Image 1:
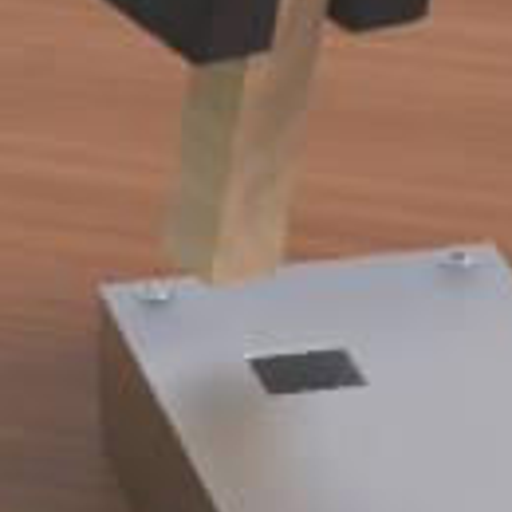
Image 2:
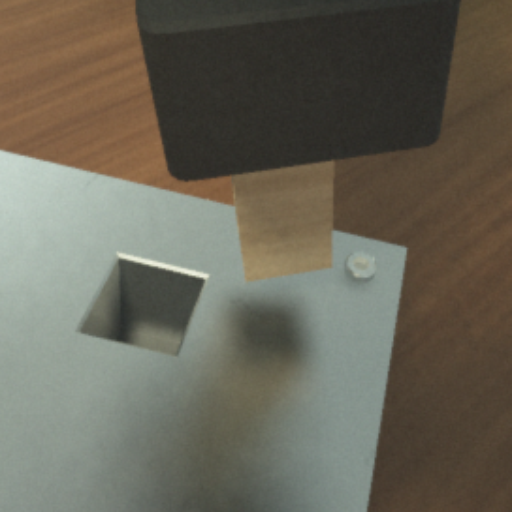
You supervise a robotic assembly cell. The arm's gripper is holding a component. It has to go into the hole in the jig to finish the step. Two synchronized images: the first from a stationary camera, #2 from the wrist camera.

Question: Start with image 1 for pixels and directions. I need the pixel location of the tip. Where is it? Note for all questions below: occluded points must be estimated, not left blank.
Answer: [219, 263]
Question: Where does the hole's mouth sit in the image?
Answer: [307, 369]
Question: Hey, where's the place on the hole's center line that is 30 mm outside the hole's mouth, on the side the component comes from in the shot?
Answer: [308, 121]
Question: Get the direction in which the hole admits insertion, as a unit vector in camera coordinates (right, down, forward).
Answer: [0.09, 0.86, 0.50]
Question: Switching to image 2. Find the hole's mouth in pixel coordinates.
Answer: [145, 302]
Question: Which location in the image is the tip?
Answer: [282, 241]
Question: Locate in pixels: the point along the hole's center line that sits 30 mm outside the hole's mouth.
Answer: [144, 105]
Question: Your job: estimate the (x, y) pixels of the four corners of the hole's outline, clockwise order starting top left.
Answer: [118, 255], [206, 276], [175, 353], [79, 329]
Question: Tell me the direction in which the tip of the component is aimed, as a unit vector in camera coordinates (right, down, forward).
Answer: [-0.02, 0.71, 0.70]
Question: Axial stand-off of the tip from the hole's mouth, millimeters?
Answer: 8 mm
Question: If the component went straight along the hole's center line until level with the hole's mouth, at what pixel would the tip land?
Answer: [276, 284]
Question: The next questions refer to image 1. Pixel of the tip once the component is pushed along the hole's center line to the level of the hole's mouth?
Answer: [219, 327]
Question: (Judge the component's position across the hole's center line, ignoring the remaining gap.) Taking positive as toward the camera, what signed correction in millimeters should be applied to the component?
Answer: +12 mm
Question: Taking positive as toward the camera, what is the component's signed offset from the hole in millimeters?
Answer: -12 mm
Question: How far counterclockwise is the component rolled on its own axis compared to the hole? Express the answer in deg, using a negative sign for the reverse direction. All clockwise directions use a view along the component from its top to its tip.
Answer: 22.7
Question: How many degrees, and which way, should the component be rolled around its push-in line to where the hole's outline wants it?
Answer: 22.7° clockwise.
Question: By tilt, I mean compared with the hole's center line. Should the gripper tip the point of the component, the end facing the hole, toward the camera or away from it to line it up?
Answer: Toward the camera
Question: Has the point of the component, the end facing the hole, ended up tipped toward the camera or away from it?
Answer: Away from it
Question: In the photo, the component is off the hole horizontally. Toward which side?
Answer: The left side
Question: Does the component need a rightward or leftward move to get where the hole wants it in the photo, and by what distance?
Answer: Rightward, 10 mm
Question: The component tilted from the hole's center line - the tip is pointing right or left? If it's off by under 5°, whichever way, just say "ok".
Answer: Left
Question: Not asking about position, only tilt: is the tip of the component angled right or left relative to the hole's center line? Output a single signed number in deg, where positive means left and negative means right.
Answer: 8.7
